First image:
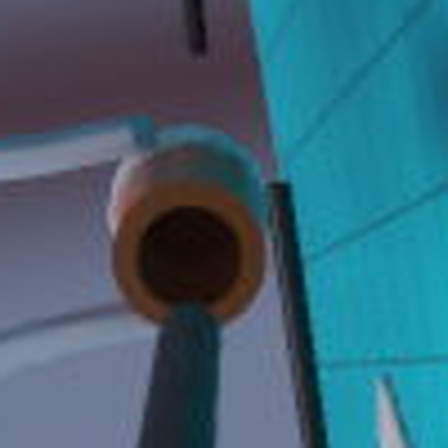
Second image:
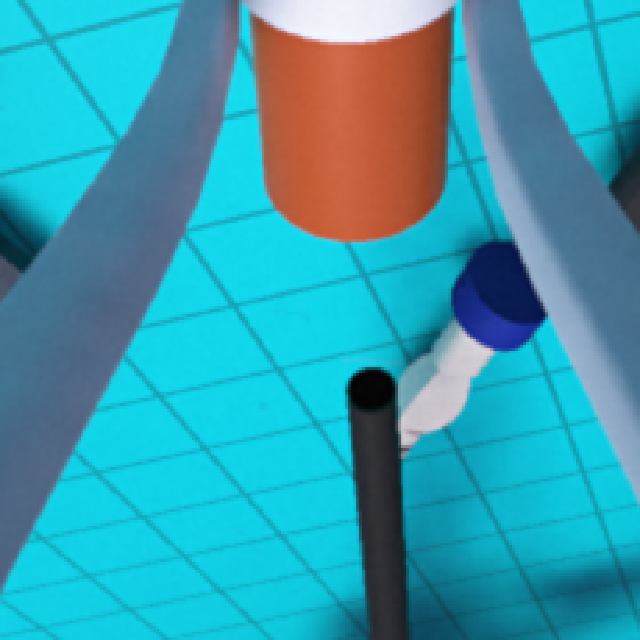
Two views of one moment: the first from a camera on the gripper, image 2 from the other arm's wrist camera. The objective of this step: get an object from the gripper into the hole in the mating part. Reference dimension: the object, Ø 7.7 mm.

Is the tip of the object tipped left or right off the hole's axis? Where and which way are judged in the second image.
left
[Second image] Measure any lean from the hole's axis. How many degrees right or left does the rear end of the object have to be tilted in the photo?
2° left.
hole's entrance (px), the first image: (189, 258)
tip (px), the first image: (190, 333)
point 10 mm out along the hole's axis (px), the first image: (189, 275)
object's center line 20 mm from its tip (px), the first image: (185, 375)
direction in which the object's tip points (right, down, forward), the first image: [0.01, -0.36, 0.93]
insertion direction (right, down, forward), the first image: [-0.02, -0.39, 0.92]
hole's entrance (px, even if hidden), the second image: (355, 168)
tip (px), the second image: (371, 389)
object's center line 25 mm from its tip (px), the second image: (378, 485)
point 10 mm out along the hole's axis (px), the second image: (356, 223)
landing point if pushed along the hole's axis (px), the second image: (368, 165)
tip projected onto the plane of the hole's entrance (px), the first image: (190, 247)
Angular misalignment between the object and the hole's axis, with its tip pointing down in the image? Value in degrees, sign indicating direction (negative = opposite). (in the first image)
+2
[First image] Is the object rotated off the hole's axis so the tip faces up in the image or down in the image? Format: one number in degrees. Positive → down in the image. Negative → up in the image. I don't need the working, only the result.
+2
